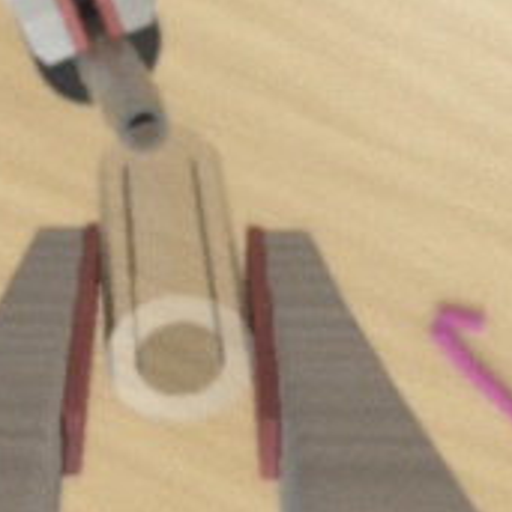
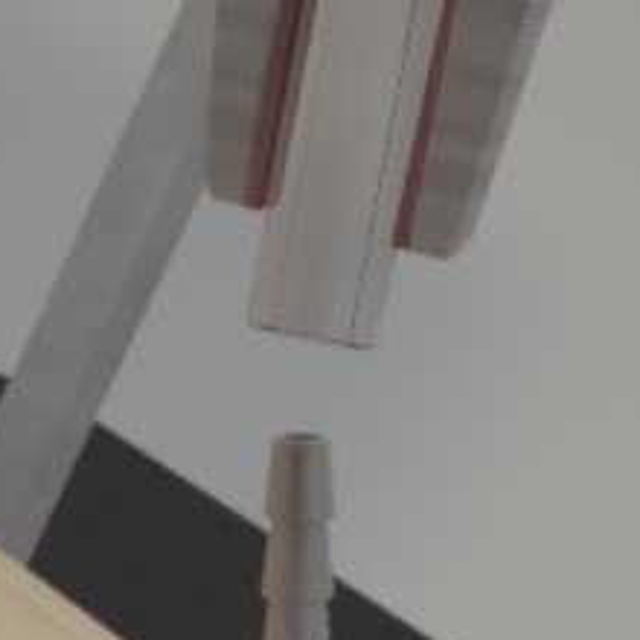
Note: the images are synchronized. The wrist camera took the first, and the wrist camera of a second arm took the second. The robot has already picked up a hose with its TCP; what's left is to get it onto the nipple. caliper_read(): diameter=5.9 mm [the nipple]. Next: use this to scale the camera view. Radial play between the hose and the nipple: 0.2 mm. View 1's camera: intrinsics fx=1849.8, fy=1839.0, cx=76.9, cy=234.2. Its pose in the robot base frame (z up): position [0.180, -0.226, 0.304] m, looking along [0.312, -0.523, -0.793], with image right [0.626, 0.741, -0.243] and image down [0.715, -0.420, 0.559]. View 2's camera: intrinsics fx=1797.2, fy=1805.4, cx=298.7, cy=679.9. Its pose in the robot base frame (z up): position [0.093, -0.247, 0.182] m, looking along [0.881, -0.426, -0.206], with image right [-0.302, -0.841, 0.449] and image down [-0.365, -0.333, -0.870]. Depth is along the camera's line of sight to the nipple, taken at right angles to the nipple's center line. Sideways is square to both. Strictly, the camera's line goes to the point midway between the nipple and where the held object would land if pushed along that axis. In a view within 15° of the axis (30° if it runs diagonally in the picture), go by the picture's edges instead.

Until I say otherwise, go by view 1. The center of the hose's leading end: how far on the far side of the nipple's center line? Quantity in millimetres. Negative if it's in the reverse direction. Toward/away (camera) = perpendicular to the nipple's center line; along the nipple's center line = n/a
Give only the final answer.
1.5
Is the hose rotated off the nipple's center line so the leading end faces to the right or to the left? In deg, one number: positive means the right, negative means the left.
9.9
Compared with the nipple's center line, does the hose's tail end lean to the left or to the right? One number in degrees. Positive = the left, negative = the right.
9.9
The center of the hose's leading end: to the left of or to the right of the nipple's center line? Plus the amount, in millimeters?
Left, 0.8 mm
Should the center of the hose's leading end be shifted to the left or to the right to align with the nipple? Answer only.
Right
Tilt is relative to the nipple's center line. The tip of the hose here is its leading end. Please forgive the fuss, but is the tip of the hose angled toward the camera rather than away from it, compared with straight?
Yes
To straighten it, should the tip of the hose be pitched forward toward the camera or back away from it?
The tip should be pitched back away from the camera.
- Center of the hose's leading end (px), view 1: [159, 176]
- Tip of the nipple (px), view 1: [144, 128]
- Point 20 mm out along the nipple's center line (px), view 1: [188, 209]
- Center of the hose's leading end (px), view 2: [311, 337]
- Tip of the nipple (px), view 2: [301, 437]
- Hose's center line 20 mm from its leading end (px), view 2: [359, 78]
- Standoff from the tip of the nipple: 7.7 mm
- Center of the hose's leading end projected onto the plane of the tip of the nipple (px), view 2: [308, 433]
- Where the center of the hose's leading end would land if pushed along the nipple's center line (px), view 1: [143, 146]
